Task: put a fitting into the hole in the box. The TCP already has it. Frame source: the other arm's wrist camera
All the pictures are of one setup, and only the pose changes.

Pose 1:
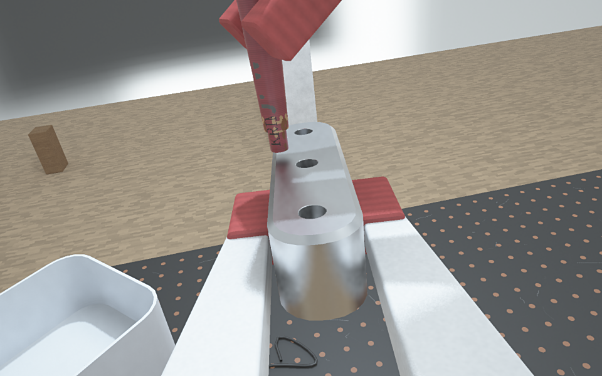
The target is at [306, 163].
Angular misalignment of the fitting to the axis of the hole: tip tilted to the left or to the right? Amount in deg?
Right, 1°
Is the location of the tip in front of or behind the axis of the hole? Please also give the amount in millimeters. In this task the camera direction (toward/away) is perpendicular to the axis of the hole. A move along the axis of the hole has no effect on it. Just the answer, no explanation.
Behind, 6 mm
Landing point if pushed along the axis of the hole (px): [280, 156]
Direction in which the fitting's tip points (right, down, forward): [0.12, 0.90, 0.43]

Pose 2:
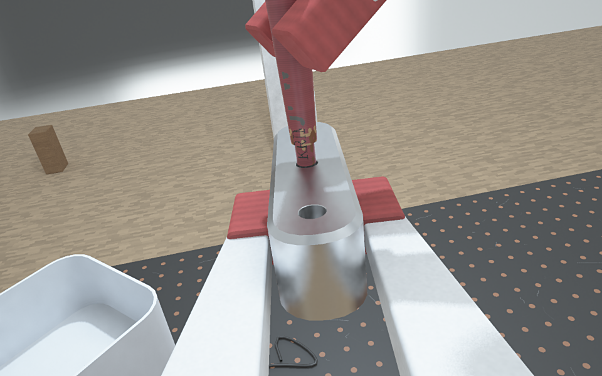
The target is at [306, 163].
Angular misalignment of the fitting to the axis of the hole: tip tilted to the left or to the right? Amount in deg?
0°
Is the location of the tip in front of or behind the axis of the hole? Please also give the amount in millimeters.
0 mm
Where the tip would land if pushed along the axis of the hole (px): [306, 163]
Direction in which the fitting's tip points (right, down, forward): [0.12, 0.89, 0.43]

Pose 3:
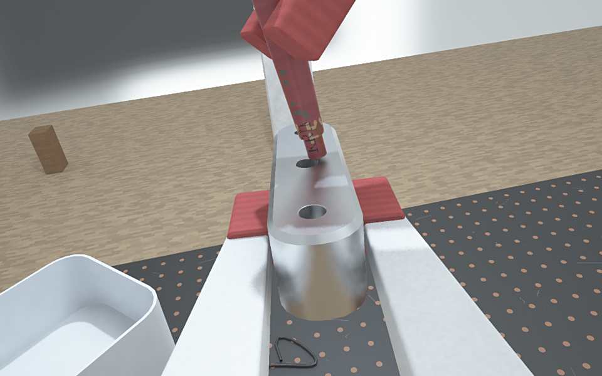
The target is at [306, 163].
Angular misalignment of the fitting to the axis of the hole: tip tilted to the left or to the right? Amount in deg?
Right, 9°
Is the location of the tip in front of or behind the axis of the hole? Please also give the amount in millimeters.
Behind, 2 mm
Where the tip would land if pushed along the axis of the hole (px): [318, 158]
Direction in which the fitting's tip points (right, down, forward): [0.27, 0.88, 0.39]

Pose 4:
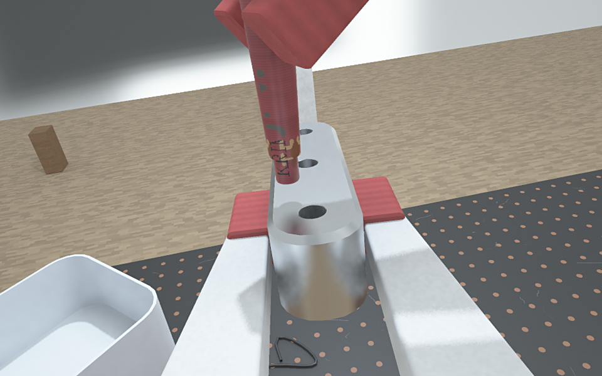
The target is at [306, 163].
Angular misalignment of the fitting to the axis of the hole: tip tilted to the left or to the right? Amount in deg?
Left, 1°
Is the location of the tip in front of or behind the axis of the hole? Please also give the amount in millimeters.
In front, 16 mm
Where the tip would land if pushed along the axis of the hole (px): [291, 200]
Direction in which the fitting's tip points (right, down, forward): [0.09, 0.88, 0.47]

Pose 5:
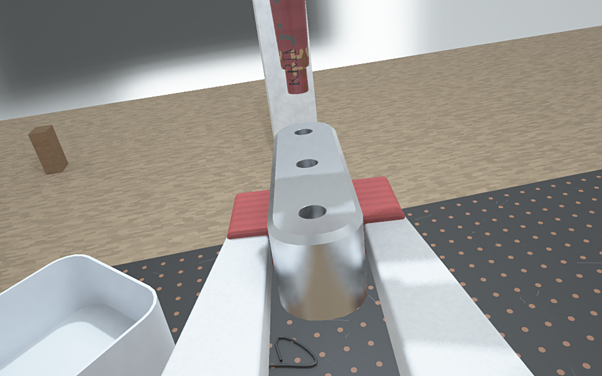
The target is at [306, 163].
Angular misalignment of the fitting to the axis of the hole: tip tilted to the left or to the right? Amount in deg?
0°
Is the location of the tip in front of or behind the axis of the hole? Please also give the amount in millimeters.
0 mm
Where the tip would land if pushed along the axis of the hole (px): [306, 163]
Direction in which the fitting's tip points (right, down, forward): [0.11, 0.89, 0.43]

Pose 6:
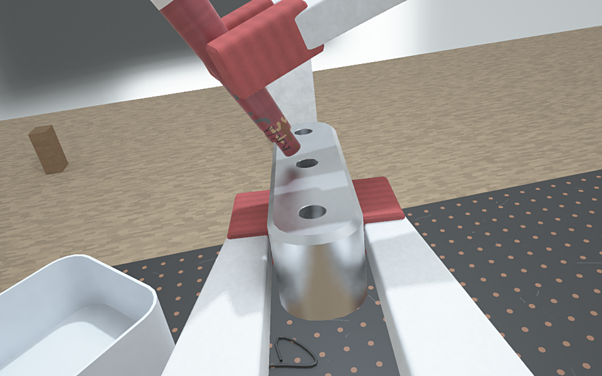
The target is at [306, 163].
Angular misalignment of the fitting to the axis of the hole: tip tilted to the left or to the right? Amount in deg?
Right, 26°
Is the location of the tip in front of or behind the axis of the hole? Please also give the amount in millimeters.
Behind, 2 mm
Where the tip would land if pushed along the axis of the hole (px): [294, 160]
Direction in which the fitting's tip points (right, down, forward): [0.53, 0.68, 0.50]
